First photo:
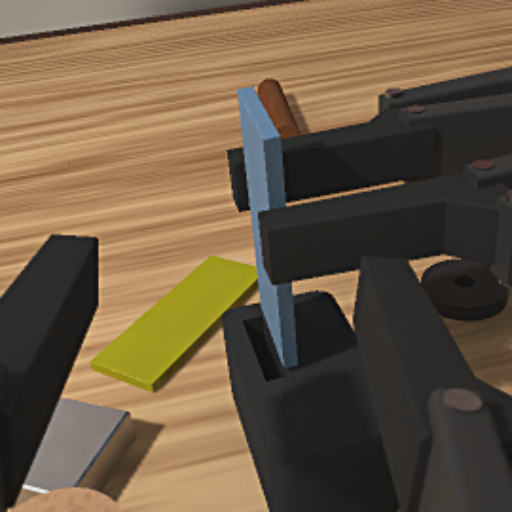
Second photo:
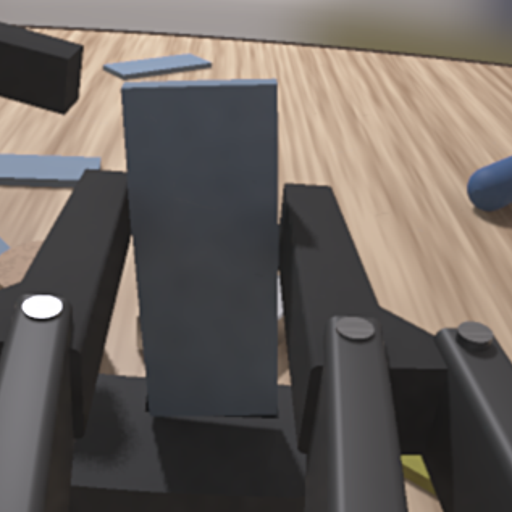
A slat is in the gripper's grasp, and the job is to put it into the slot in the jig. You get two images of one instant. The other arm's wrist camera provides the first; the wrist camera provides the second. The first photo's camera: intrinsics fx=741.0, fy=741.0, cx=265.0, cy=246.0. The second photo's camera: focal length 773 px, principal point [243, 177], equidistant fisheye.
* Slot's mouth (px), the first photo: [263, 346]
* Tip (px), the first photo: [278, 334]
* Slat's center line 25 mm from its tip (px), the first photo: [271, 262]
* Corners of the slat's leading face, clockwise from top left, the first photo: [260, 306], [273, 303], [297, 365], [283, 369]
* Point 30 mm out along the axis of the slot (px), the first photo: [253, 252]
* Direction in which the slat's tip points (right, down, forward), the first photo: [0.08, 0.80, 0.60]
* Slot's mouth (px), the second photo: [212, 406]
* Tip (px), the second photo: [213, 410]
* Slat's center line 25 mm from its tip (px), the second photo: [208, 305]
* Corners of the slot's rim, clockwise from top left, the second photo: [146, 393], [277, 400], [279, 418], [144, 411]
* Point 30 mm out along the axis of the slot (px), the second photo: [222, 284]
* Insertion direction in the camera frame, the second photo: [-0.08, 0.92, 0.39]
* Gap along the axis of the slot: 2.7 mm
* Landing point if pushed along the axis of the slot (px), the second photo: [212, 420]
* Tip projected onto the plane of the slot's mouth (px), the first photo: [279, 342]

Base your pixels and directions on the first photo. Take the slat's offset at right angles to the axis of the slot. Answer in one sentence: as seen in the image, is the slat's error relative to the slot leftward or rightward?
Its error is rightward.

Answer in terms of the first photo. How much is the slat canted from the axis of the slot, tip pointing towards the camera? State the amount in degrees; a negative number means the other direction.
-6

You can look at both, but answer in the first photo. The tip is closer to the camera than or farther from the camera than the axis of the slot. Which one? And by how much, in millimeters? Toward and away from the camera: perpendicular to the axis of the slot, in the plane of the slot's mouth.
1.0 mm farther
